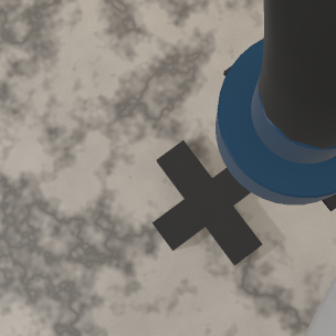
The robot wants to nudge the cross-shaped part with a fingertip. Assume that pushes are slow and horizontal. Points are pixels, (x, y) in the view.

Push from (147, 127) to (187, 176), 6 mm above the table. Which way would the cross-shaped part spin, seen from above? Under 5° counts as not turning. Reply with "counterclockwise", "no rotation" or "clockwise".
no rotation

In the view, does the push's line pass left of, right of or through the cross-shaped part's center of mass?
Through it

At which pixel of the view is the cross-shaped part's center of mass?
(208, 202)

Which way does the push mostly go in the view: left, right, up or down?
down
